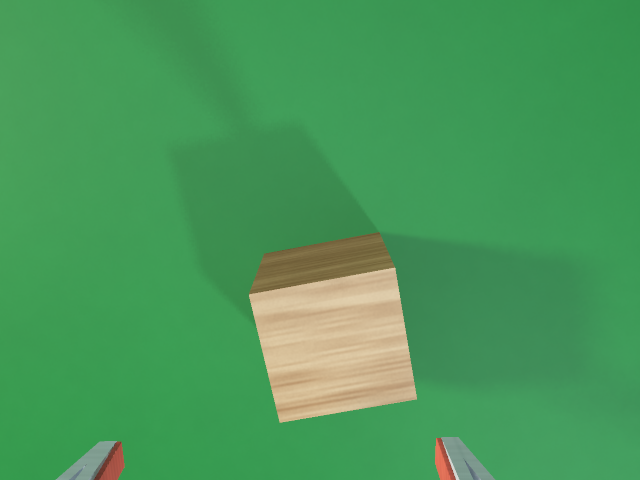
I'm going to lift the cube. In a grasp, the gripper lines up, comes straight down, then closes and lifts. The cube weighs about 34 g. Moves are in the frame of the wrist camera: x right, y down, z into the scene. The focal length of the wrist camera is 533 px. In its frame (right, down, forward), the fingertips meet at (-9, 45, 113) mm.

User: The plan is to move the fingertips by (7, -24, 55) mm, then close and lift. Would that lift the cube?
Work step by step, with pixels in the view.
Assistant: Open fingertips: (211, 308) and (420, 305)
Their height above the table: 11 mm
Way in: clear.
The fingers overlap it by 27 mm from their tips.
Width at the pads: 38 mm
Once gripped, the pads press on it about 10° from head-on.
Weight: about 34 g
Center of mass: (333, 319), 1 mm horizontally from the middle of where it's gripped
The pads can hold that.
Answer: Yes
